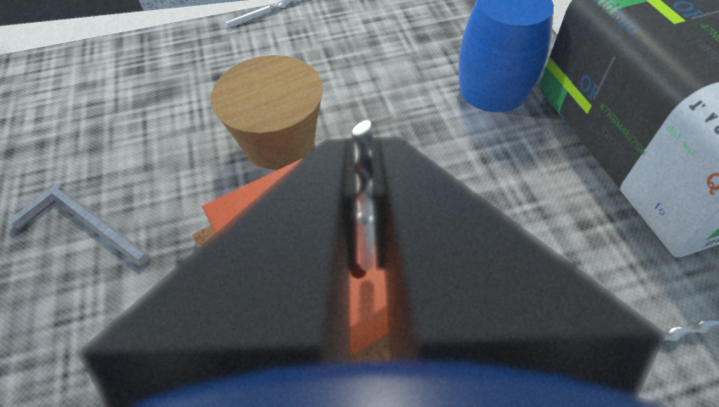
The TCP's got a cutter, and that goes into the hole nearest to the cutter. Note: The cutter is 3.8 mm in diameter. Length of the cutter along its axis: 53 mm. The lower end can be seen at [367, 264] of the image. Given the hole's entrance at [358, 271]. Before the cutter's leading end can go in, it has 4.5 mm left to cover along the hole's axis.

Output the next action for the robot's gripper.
Shift the cutter 2 mm to the left and 1 mm away from the viewer. Then slide it straight in.
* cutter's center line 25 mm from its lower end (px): [365, 213]
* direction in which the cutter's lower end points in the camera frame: [0.03, 0.57, 0.82]
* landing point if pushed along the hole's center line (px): [367, 272]
